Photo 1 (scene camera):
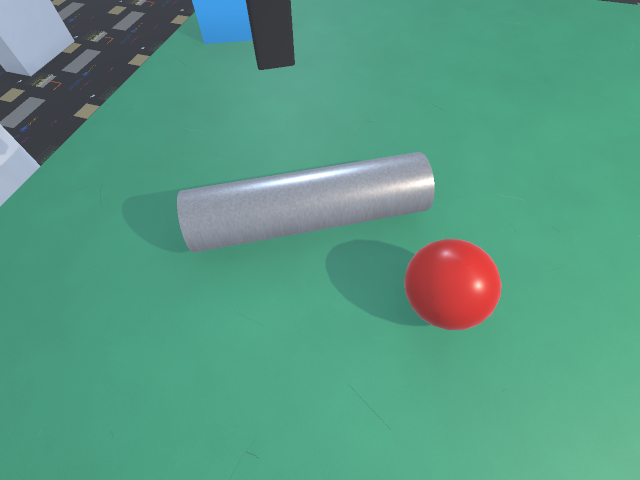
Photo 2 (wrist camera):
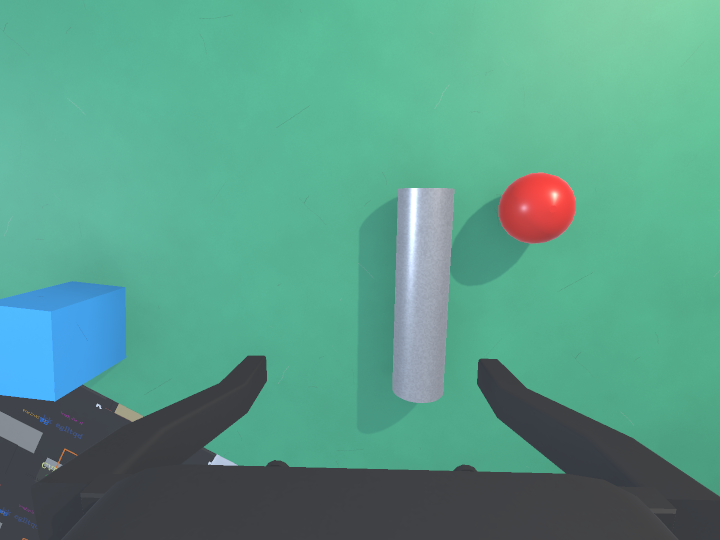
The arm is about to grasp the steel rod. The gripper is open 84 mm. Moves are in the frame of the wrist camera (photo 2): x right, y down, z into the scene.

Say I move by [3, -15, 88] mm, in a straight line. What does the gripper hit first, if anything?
The steel rod

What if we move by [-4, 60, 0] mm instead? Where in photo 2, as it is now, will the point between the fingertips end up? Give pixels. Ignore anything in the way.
[360, 521]

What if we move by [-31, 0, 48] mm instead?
[309, 345]

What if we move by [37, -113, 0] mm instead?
[462, 86]
